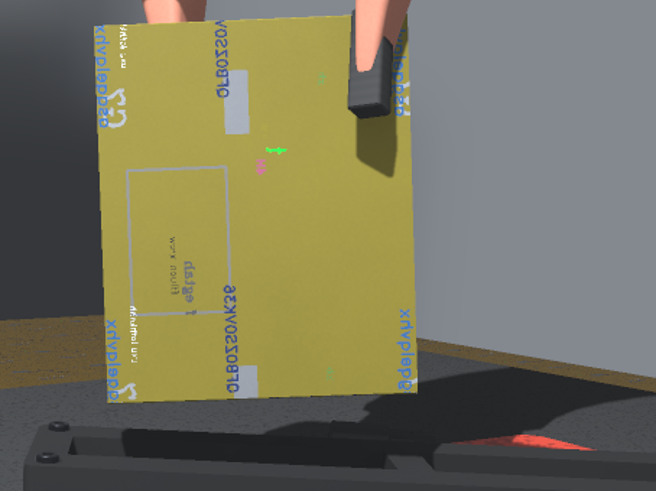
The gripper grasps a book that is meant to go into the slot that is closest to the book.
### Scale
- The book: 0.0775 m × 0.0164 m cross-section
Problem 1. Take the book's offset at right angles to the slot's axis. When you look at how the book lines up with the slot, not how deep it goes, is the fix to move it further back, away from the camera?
No

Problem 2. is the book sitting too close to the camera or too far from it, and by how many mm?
too far from the camera, 5.2 mm

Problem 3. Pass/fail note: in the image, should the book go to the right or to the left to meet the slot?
To the left

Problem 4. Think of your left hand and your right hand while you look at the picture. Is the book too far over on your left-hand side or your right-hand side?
It's too far over on the right-hand side.

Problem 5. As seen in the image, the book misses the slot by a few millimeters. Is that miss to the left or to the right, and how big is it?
To the right, 6.8 mm

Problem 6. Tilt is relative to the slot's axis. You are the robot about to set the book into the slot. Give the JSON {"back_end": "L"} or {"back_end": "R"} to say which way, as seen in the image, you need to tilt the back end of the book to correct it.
{"back_end": "R"}

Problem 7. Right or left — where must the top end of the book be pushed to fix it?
It must be pushed to the right.

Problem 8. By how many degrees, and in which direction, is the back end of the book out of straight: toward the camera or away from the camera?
8°, away from the camera
